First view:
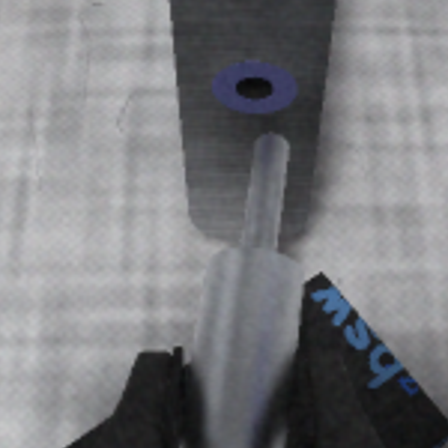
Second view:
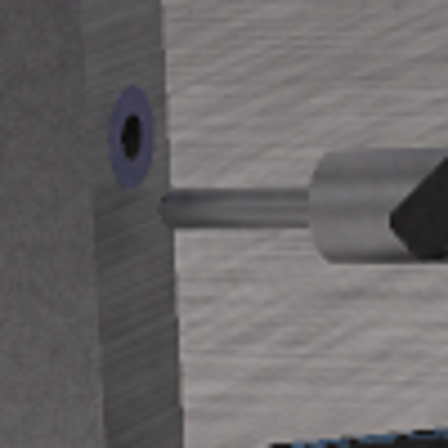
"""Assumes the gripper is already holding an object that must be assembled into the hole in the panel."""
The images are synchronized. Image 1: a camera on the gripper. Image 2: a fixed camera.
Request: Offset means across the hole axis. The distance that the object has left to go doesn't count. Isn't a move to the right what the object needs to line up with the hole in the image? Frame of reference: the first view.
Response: No
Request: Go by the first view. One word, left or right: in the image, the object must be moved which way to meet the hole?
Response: left
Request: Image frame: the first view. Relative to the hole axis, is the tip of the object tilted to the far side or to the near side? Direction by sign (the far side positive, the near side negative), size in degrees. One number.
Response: 3
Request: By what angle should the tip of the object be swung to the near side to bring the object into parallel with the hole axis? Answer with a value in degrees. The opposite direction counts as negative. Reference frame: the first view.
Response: 3
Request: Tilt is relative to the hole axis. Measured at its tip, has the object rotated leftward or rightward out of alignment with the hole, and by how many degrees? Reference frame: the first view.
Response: Rightward, 4°
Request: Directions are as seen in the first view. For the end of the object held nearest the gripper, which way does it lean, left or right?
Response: left
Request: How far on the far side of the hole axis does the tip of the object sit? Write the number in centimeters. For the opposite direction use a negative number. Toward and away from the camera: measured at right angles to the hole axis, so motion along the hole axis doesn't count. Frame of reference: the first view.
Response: 0.7
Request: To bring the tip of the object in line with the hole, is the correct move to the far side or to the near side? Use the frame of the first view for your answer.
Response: near side
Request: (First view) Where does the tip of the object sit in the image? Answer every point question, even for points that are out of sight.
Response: [272, 140]
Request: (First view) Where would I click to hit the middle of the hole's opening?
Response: [254, 88]
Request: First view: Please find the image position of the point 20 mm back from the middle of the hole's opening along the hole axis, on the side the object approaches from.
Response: [247, 245]
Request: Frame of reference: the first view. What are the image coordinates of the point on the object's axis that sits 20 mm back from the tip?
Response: [252, 289]
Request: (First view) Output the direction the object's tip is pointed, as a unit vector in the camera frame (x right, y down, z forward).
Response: [0.13, -0.89, 0.43]
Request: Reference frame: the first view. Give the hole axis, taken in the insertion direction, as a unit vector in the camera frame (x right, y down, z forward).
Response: [0.05, -0.92, 0.38]
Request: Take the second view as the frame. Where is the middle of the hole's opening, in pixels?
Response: [131, 137]
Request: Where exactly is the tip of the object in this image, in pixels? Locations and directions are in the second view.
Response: [167, 209]
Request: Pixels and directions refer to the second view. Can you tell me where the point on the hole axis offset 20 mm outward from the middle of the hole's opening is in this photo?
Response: [329, 142]
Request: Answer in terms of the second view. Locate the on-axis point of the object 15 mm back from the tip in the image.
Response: [308, 207]
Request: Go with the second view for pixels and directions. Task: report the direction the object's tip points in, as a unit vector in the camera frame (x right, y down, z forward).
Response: [-0.78, 0.01, 0.62]
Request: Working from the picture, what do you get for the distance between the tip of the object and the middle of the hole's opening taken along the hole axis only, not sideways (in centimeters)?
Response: 0.2 cm
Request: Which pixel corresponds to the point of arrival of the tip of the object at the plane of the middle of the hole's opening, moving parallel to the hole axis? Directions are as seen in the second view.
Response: [146, 209]
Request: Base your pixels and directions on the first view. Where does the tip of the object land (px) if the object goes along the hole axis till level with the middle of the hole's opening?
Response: [273, 125]
